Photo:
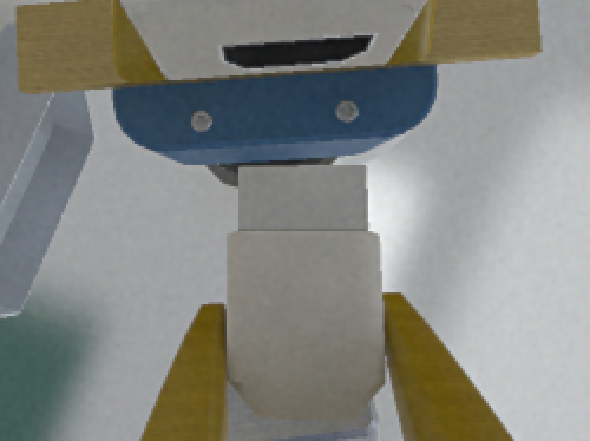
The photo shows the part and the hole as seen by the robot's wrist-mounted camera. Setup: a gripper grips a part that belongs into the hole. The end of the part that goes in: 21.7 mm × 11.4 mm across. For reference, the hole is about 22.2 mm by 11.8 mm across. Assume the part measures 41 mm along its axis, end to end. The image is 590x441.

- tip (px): [300, 170]
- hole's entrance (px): [295, 53]
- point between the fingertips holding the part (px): [299, 305]
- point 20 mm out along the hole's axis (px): [304, 180]
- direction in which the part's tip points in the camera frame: [0.00, -0.99, 0.16]
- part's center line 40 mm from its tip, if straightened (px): [315, 401]
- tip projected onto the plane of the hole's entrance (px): [294, 82]
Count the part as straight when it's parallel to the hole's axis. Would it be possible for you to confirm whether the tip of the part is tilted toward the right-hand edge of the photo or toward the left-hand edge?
It is tilted toward the right-hand edge.
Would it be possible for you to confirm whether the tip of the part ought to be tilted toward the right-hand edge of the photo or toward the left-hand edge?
It ought to be tilted toward the left-hand edge.
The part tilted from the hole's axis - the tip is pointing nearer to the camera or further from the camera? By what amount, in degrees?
further, 2°
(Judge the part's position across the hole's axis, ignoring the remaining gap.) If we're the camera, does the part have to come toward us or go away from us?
toward us
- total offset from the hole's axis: 0.016 m
